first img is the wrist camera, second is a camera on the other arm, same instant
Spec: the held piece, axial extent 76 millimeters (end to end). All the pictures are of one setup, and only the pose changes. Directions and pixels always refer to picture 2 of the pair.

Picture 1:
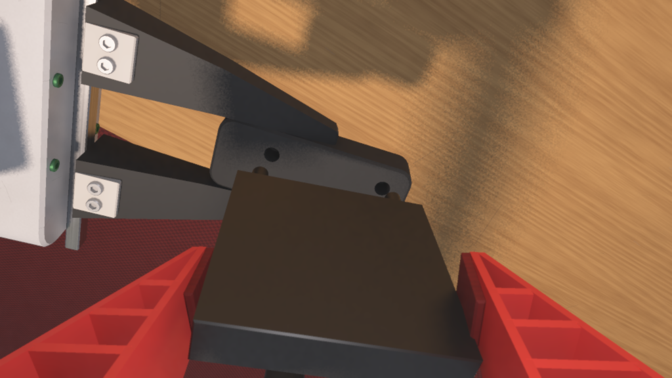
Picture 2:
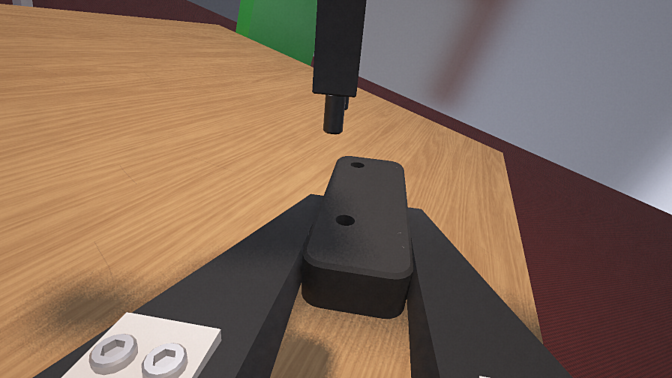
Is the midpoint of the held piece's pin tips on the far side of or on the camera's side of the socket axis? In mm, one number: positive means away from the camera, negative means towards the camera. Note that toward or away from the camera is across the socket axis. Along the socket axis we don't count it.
0
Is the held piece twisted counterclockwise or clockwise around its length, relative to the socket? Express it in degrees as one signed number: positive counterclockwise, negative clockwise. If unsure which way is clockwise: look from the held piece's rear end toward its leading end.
+4
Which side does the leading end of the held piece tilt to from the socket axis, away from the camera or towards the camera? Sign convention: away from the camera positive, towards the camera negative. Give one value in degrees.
-6
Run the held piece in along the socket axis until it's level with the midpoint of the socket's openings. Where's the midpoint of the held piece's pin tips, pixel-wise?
[332, 186]

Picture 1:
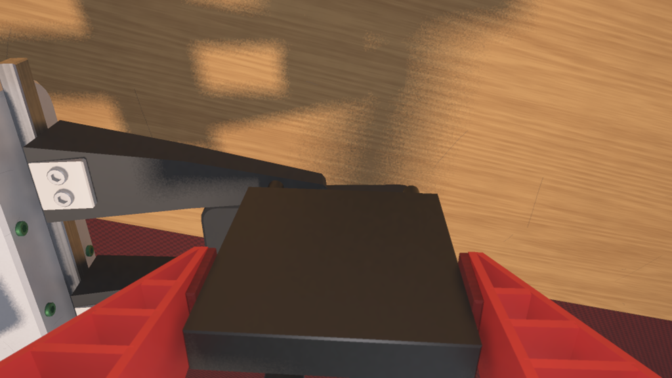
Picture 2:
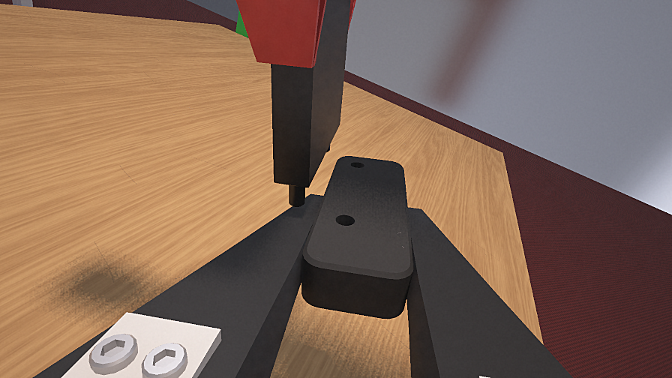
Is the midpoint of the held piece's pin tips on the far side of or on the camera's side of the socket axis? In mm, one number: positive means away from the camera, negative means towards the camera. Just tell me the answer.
+8
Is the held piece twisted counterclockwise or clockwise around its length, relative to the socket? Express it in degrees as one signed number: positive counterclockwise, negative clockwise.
-1
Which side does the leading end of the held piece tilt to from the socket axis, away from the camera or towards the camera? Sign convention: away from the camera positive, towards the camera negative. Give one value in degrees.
+3
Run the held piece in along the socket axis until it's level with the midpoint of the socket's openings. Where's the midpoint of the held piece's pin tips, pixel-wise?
[312, 176]
